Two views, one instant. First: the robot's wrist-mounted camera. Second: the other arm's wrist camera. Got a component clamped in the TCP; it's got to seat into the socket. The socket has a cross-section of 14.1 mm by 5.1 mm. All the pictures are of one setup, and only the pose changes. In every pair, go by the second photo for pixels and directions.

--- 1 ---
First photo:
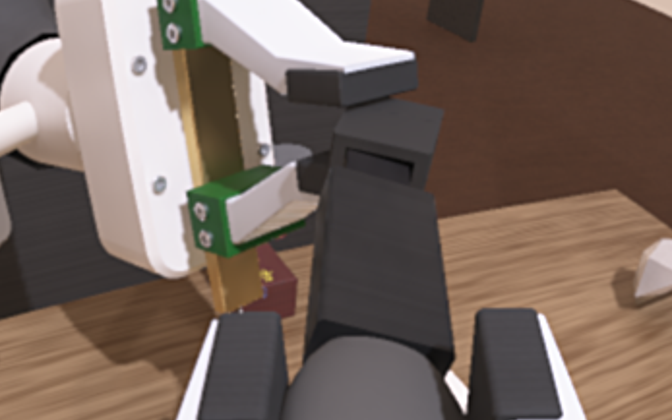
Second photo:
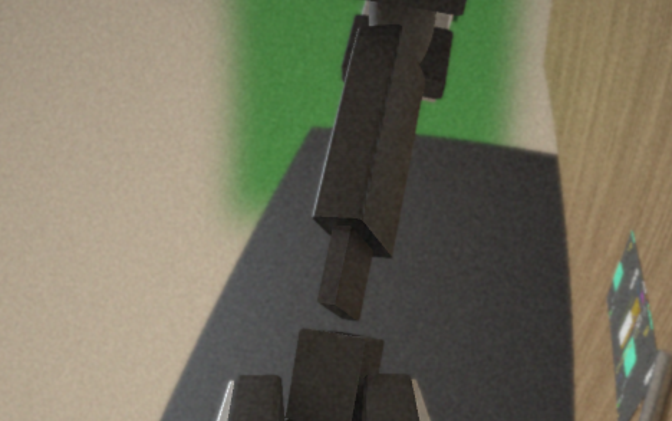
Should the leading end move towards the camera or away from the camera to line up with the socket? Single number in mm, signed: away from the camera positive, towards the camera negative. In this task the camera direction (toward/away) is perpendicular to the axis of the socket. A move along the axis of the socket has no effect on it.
0

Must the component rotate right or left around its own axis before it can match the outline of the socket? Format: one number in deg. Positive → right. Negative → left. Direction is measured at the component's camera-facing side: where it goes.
+10

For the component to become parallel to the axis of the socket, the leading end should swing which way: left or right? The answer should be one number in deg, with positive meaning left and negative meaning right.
-2

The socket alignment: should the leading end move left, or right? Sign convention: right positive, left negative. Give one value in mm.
+2

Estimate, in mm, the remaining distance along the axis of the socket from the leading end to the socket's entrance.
3 mm

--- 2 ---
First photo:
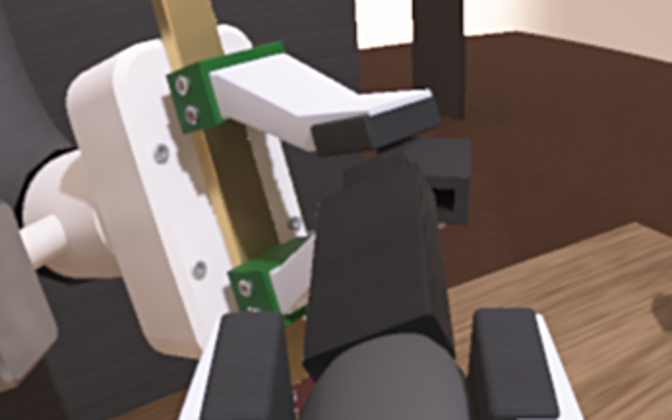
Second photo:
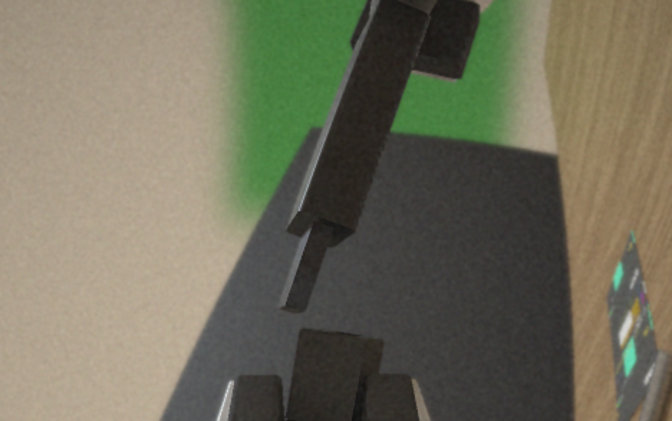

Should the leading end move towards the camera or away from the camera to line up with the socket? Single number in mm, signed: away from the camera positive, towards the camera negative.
+6

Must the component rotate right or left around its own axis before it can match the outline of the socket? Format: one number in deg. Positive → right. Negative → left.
-25

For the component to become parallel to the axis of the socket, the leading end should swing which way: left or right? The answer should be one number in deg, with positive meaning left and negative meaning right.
-9

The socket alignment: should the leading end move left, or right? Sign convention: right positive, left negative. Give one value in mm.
+10

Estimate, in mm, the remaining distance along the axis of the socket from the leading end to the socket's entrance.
2 mm

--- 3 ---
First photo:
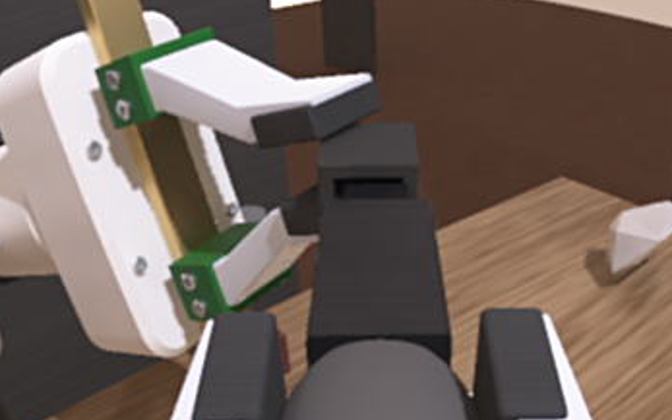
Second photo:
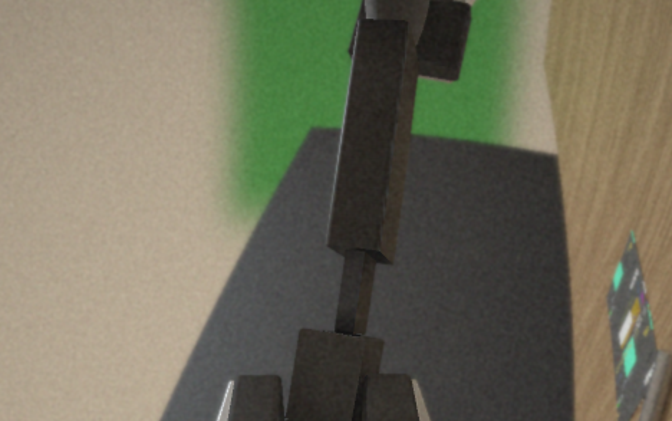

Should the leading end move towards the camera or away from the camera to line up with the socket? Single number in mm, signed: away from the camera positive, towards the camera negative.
-2

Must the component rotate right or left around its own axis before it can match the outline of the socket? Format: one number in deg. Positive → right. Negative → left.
-1

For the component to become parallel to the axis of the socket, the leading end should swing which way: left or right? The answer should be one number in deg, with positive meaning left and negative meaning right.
+1

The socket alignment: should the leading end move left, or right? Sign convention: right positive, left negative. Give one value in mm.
-1

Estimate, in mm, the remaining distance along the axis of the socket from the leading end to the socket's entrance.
0 mm
